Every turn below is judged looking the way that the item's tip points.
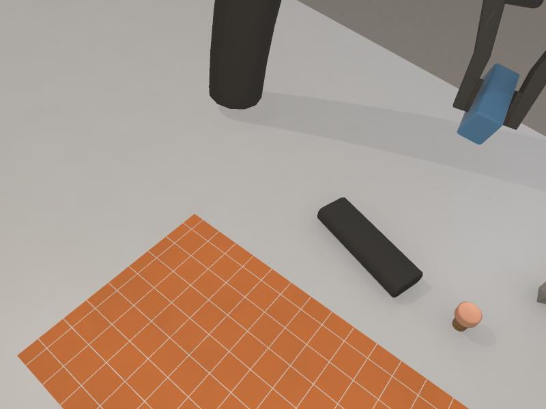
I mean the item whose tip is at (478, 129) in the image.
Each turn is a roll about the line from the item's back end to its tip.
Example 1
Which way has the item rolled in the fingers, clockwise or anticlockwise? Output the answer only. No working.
Anticlockwise

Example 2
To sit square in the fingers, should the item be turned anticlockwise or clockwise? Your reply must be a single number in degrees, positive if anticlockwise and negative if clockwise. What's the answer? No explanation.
-10.5
